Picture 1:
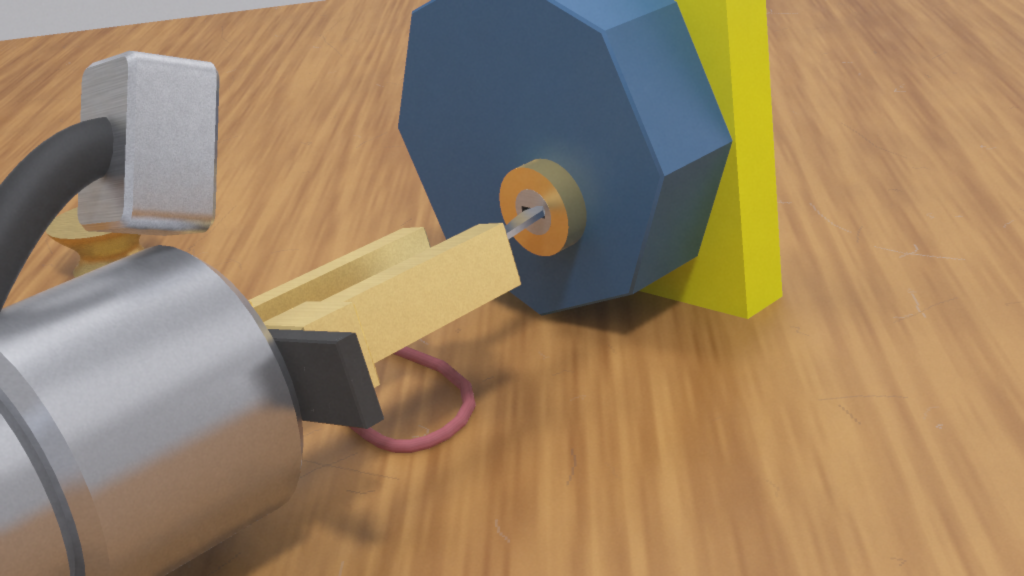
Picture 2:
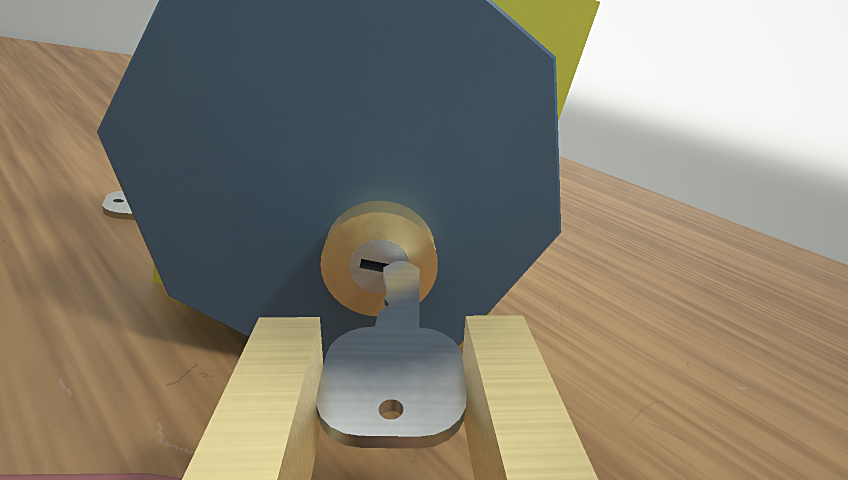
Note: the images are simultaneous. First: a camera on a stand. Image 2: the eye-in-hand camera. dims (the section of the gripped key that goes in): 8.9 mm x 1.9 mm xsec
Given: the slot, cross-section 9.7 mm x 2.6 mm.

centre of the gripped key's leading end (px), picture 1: (540, 208)
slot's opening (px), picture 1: (533, 212)
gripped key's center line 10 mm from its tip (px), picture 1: (518, 223)
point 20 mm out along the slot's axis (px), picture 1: (487, 235)
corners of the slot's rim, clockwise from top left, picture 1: (521, 205), (544, 210), (545, 218), (522, 213)
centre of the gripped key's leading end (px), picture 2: (401, 264)
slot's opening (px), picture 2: (379, 267)
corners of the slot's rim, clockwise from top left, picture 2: (361, 258), (400, 266), (397, 275), (359, 267)
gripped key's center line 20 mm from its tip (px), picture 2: (397, 317)
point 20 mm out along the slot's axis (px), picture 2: (376, 311)
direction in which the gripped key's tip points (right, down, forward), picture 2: [-0.01, -0.50, 0.87]
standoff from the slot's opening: 1.3 mm
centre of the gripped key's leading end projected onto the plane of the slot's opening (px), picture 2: (401, 262)
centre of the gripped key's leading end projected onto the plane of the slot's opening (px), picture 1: (543, 207)

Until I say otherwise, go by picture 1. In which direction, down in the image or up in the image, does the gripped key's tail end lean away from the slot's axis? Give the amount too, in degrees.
down, 5°

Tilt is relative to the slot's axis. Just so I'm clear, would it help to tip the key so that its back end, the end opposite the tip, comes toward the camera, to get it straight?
Yes

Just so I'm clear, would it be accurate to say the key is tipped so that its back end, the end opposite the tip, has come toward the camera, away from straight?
No

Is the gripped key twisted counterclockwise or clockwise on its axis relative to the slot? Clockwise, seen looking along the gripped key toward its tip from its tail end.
counterclockwise

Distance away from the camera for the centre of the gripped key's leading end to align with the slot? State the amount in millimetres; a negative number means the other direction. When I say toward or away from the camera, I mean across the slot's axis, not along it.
+5.4

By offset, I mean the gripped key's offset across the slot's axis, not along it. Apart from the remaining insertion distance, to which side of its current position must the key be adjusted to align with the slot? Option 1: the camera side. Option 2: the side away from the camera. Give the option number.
2
